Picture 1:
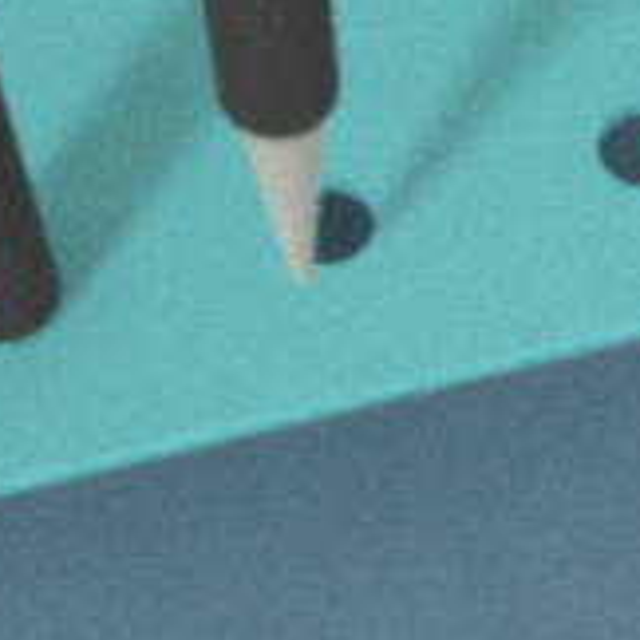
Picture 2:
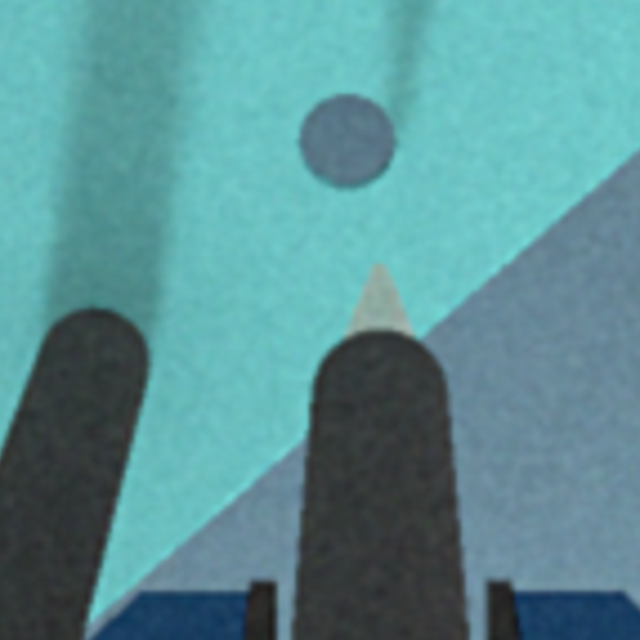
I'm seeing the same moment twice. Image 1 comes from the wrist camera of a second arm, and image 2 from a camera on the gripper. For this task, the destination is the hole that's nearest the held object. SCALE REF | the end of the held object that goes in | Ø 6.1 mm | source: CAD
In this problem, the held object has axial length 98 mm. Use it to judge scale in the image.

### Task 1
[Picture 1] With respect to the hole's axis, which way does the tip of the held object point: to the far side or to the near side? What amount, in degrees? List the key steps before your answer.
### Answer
If it were straight, the held object would be seen about 26° from end-on
It's seen about 28° from end-on
Its tail end leans 28 - 26 = 2° to the far side, so its tip points to the near side
Answer: 2 degrees to the near side
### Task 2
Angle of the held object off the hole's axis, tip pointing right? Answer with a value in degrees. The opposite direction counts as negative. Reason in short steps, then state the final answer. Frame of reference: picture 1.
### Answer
Tip at (302,278)
30 mm back along its center line: (273,47)
If it were straight, that would be at (261,66)
The difference has a component of 14.6 px right
At about 16.21 px/mm, that's 14.6 / 16.21 = 0.9 mm
Its tail end leans asin(0.9 / 30) = 2° that way, so its tip points left
Answer: -2
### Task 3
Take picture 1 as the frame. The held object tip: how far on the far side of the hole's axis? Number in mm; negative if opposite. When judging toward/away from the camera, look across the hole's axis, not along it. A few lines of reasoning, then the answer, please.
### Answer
Picture 1: tip at (302,278), hole at (327,221)
Picture 2: tip at (379,272), hole at (347,142)
Let g be the gap along the axis, d the offset away from picture 1's camera, and s the offset to the right in picture 1
s ≈ -2.4 mm
In picture 1 it looks -3.5 mm out along the axis: 0.45 g + 0.89 d + 0.01 s = -3.5
In picture 2 it looks 8.2 mm out along the axis: 0.27 g - 0.74 d - 0.62 s = 8.2
Solving: g = 5.9 mm, d = -6.9 mm
Answer: -6.9
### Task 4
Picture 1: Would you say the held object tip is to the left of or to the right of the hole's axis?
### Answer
Left
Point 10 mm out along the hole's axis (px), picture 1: (316,155)
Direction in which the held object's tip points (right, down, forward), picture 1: [0.00, 0.39, 0.92]
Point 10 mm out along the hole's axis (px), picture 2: (344,184)
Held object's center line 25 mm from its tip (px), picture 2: (379,396)
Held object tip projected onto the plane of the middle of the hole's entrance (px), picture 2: (379,243)
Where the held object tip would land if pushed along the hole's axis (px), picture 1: (309,316)
